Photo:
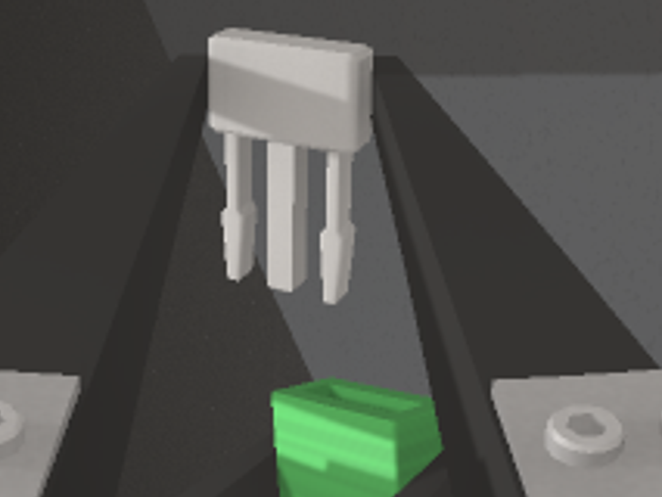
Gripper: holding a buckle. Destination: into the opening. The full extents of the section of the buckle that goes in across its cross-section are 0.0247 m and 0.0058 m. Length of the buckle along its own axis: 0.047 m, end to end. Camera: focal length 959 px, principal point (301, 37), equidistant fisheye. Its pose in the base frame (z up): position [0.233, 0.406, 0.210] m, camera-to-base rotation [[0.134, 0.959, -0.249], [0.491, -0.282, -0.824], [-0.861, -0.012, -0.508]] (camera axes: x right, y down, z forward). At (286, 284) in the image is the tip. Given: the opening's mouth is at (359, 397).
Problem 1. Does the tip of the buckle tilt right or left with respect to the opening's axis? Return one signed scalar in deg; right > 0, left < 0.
-5
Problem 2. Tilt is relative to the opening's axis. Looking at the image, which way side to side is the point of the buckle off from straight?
Left
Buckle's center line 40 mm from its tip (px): (288, 77)
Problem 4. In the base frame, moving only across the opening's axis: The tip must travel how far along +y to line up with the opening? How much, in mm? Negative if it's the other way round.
18.5
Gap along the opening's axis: 18.8 mm
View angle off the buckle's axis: 62°
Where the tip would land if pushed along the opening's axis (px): (293, 382)
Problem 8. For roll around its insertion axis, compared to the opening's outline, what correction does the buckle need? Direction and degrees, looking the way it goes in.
Clockwise 27°
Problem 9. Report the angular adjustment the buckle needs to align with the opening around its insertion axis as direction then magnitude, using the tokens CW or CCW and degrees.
CW 27
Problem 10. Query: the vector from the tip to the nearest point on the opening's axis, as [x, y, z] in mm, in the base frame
[2.7, 18.5, -2.3]
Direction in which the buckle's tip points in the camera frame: [-0.01, 0.97, 0.24]
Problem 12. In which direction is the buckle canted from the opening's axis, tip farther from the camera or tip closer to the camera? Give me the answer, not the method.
Farther
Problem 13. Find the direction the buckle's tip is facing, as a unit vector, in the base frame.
[0.87, -0.48, -0.12]
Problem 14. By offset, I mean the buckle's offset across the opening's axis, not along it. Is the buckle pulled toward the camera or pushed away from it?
pushed
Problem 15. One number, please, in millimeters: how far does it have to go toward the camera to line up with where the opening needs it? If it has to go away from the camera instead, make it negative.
+14.9 mm
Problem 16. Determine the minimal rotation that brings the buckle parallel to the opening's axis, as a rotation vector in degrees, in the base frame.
[-1, -7, 20]
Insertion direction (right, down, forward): [0.07, 0.99, -0.12]
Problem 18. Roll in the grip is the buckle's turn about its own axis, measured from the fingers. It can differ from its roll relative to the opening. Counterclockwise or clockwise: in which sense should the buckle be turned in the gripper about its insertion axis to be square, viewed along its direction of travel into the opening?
Counterclockwise
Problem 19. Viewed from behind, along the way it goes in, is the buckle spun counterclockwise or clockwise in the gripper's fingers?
clockwise
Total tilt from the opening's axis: 21°
